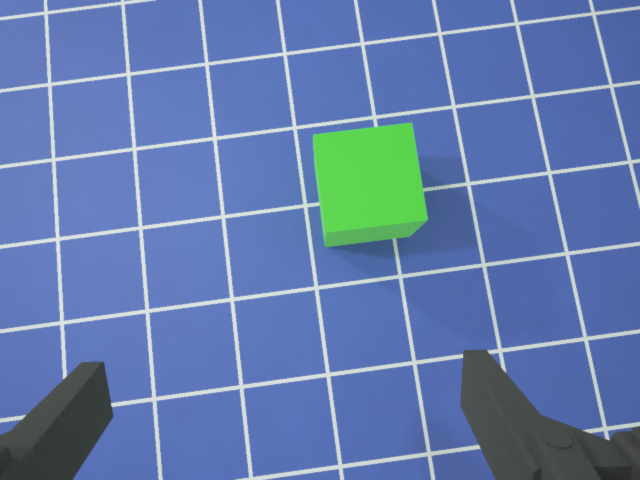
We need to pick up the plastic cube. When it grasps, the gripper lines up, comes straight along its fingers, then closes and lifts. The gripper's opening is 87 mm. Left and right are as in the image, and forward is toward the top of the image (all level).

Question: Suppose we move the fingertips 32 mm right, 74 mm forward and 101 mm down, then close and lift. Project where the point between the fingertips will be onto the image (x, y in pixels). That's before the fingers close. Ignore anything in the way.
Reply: (370, 194)

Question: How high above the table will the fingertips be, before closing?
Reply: 46 mm

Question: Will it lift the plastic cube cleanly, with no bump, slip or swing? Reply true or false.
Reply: true

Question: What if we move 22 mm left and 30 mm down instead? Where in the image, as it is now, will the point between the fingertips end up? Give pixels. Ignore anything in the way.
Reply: (223, 370)

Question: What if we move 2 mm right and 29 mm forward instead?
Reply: (293, 268)

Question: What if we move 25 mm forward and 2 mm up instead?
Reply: (285, 281)

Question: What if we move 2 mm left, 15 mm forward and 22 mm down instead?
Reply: (283, 321)

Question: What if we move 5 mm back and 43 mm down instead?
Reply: (295, 380)

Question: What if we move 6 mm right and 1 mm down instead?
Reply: (310, 383)

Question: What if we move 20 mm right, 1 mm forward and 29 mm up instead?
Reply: (378, 399)

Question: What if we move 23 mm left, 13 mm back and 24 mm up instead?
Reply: (154, 473)
